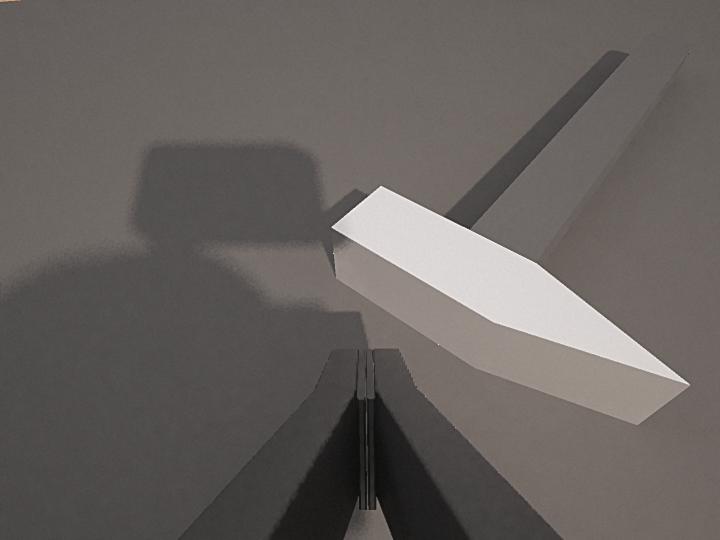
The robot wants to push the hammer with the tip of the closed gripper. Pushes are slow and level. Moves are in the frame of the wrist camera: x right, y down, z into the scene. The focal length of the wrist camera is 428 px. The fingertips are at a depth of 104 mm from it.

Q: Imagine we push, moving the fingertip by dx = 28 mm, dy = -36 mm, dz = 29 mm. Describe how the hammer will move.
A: It slides, and turns clockwise by about 10° (seen from above).
